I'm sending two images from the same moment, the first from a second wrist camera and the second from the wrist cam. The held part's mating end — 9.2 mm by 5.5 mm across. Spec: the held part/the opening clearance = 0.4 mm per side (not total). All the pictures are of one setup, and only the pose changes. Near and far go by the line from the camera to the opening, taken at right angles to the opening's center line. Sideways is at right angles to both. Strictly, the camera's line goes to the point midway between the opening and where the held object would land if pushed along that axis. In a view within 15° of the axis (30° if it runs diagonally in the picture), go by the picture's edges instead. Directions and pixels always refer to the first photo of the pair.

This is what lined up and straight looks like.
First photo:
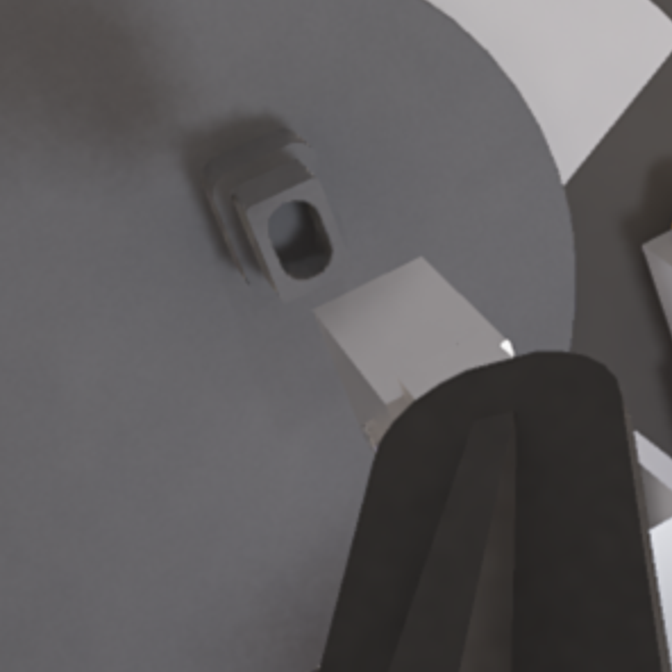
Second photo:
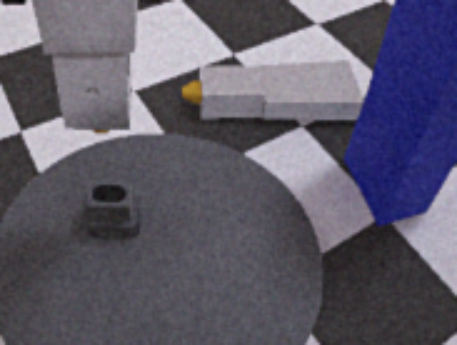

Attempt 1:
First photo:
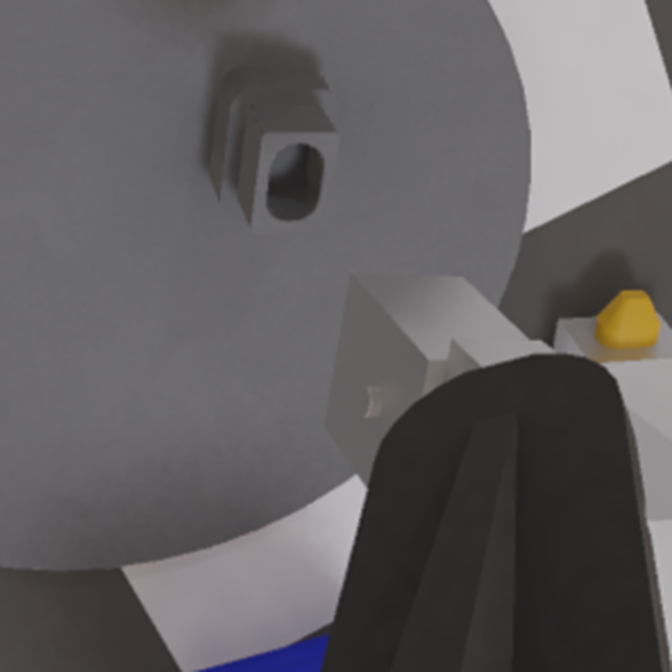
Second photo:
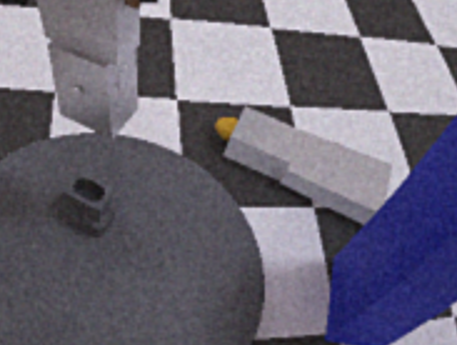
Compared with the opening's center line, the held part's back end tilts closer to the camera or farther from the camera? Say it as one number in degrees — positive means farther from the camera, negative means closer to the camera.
-8
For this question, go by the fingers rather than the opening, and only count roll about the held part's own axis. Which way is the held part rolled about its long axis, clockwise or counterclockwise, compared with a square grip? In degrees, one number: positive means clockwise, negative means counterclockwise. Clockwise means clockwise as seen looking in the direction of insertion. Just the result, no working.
30
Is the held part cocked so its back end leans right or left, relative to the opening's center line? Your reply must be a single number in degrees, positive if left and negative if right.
-6
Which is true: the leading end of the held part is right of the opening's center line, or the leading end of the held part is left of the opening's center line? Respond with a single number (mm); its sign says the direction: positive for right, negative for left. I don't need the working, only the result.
0
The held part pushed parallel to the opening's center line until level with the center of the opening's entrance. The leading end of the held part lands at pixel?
(304, 195)

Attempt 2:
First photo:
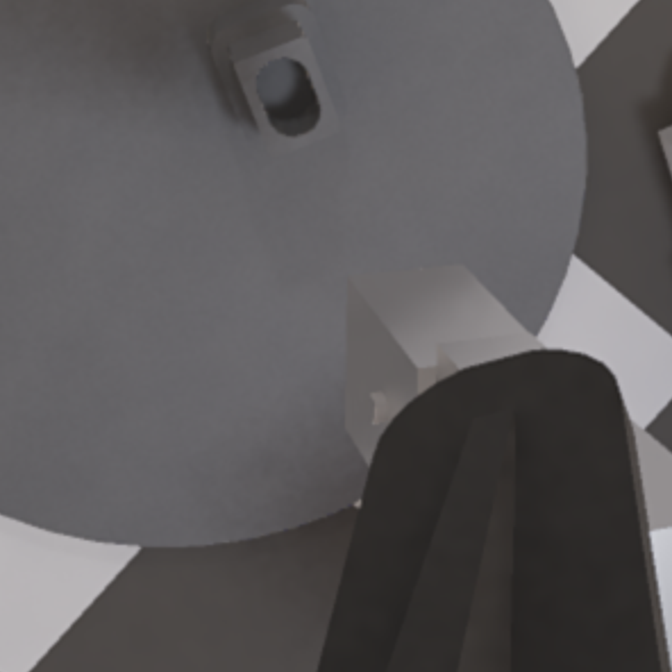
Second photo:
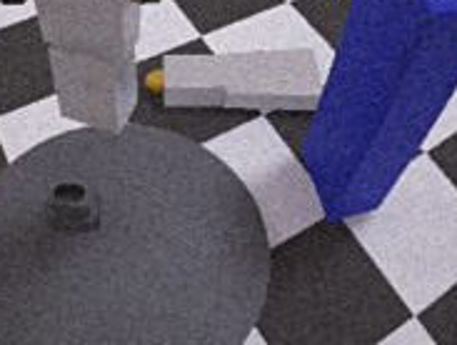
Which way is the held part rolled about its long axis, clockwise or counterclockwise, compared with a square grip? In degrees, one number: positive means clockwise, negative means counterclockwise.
21
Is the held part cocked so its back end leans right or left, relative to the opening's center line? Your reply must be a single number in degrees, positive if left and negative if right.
-7
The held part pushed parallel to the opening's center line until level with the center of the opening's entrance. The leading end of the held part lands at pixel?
(330, 196)
